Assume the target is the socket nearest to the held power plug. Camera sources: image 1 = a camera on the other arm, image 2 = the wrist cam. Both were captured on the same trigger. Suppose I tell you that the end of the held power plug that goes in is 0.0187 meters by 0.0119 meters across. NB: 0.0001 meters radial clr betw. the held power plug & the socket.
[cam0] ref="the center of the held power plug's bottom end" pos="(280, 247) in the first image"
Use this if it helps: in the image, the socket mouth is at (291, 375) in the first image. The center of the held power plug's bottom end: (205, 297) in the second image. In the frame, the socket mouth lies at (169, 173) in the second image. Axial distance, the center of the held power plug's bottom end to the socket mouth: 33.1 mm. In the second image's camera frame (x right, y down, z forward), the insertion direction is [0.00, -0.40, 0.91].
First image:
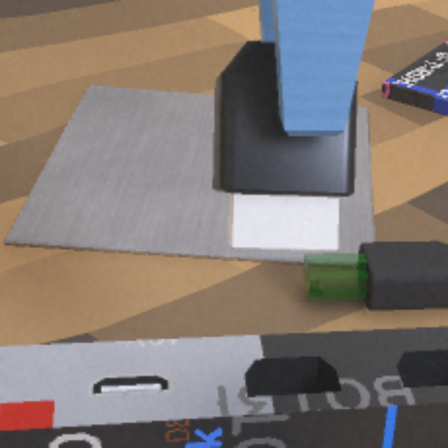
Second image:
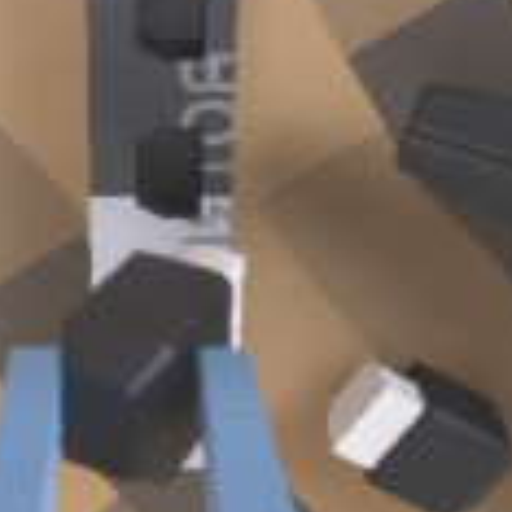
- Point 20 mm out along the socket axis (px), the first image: (296, 293)
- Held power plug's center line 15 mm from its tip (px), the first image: (283, 165)
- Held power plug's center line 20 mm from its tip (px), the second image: (149, 363)
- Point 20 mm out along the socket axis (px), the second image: (174, 231)
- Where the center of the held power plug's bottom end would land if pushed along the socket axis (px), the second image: (193, 193)
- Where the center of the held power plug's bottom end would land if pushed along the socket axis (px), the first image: (273, 390)

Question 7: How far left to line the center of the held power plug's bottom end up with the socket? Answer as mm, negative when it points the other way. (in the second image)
3.9

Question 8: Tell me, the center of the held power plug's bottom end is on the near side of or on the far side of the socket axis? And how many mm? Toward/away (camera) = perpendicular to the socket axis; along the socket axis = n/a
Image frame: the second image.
4.7 mm to the far side

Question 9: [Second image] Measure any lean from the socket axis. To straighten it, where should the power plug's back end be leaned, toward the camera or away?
It should be leaned away from the camera.

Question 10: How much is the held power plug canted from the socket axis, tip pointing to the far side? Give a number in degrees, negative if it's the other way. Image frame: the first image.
-28.1

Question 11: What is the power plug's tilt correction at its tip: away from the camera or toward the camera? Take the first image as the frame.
The tip needs 28.1° away from the camera.
